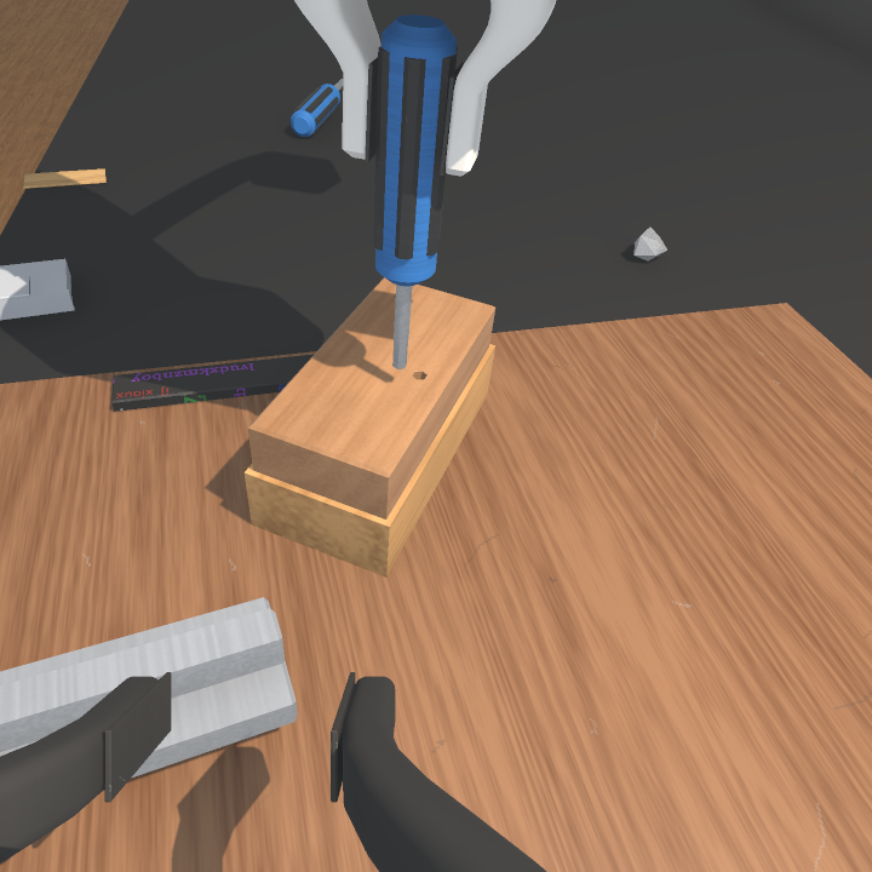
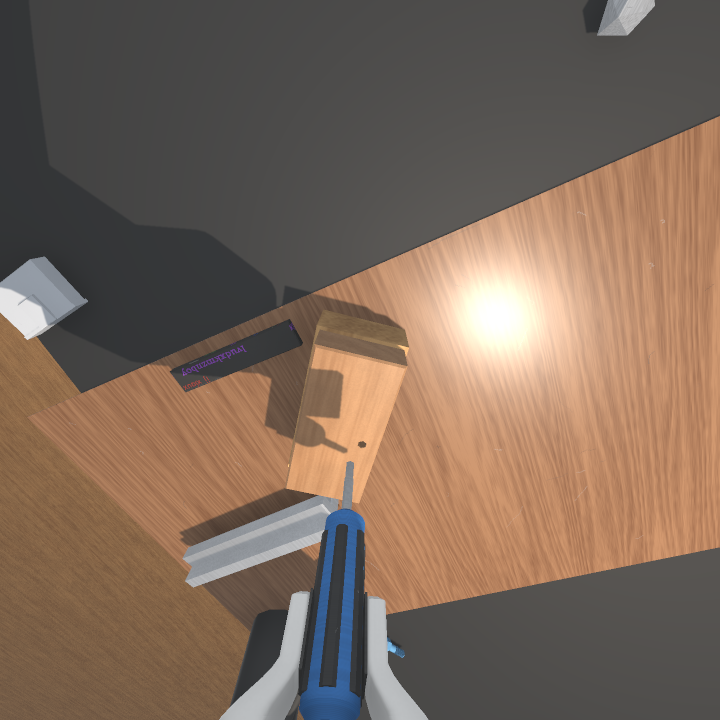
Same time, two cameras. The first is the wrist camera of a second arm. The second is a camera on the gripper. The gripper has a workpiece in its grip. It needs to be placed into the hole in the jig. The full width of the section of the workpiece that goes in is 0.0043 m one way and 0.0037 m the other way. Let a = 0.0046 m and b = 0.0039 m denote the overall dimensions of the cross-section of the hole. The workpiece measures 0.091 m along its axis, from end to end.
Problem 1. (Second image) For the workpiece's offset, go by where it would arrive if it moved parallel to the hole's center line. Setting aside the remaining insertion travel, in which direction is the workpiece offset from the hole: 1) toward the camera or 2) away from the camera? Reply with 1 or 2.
2
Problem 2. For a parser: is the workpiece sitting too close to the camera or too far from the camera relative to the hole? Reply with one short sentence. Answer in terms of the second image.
It is too far from the camera.
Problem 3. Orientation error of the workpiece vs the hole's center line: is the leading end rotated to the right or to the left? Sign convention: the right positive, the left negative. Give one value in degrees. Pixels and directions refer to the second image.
0.0
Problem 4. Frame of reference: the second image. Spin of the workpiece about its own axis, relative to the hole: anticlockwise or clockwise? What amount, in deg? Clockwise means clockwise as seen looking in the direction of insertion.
Hard to tell from this view: probably between 2.0 deg clockwise and 30.0 deg anticlockwise. I'd look again from closer, or from another side.
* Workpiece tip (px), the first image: (399, 365)
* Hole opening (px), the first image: (419, 374)
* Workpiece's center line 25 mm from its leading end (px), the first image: (403, 292)
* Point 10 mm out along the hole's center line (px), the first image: (421, 348)
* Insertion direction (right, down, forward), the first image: [-0.08, 0.74, 0.67]
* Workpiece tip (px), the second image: (350, 463)
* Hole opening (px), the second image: (361, 444)
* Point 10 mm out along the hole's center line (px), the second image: (361, 458)
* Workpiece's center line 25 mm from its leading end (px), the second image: (346, 506)
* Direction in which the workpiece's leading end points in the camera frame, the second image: [0.04, -0.44, 0.90]
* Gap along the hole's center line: 0.71 cm
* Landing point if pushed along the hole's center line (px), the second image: (351, 453)
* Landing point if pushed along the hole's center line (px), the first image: (398, 384)
